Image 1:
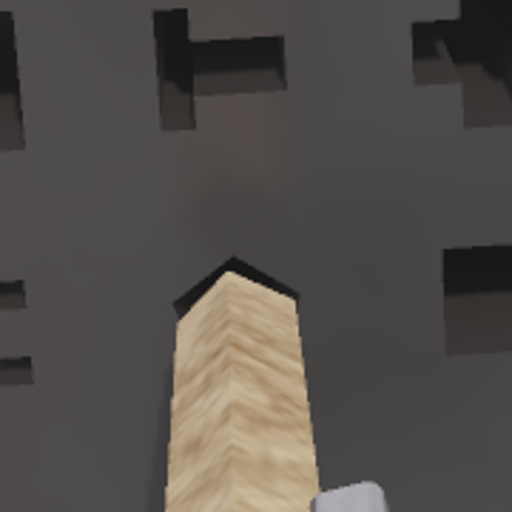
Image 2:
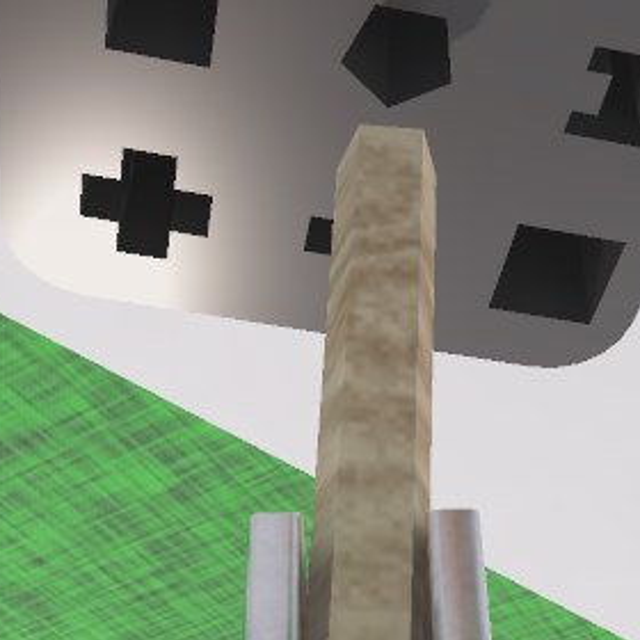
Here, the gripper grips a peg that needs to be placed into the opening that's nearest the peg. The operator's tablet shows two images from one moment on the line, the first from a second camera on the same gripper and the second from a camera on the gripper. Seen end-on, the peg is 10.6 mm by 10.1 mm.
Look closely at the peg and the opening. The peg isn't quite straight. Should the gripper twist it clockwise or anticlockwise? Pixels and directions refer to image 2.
clockwise
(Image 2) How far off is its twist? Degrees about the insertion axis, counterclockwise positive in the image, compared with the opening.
+7
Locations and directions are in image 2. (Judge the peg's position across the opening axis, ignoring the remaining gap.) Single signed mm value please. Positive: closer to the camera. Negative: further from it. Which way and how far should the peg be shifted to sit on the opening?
5
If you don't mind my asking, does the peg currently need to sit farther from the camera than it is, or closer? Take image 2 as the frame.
closer
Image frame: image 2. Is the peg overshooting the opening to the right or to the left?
left
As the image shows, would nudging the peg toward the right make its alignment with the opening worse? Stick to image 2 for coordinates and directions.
No
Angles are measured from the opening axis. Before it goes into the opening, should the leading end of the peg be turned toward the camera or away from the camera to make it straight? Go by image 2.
away
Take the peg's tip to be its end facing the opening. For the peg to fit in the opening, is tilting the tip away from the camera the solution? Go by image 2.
Yes
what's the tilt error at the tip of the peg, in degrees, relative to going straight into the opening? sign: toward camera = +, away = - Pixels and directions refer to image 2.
+7°
